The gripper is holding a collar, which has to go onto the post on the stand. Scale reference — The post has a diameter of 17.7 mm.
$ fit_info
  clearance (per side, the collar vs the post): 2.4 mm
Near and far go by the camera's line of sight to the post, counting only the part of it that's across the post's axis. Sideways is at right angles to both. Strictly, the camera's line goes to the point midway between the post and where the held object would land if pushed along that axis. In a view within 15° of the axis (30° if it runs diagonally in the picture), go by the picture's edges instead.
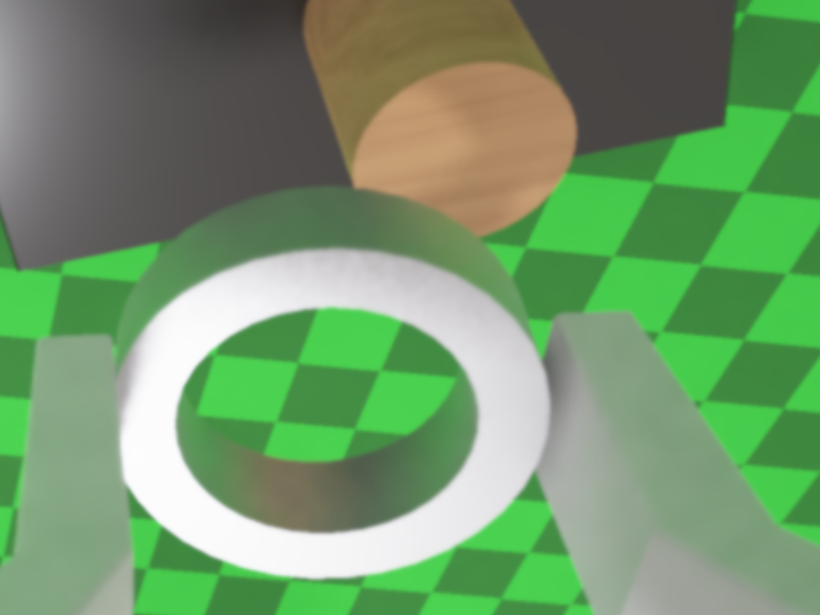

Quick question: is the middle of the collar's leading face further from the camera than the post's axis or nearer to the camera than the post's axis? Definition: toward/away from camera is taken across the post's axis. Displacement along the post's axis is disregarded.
Further
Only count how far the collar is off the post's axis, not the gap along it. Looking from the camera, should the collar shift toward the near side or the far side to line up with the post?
Near side
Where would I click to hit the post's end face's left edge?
(357, 194)
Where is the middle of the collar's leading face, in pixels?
(315, 356)
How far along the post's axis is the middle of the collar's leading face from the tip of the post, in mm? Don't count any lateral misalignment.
12 mm
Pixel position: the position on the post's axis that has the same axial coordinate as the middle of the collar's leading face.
(505, 249)
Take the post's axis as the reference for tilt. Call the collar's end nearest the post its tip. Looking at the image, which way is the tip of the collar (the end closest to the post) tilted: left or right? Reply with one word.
right
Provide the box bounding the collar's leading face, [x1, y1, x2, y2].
[116, 184, 526, 502]
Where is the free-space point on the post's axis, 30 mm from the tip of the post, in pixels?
(580, 414)
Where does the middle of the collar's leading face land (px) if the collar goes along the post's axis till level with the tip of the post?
(290, 262)
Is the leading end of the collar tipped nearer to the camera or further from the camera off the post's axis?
Further
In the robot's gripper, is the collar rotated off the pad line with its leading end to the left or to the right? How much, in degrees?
6.9° right
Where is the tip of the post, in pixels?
(463, 157)
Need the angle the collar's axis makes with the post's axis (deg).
8.8
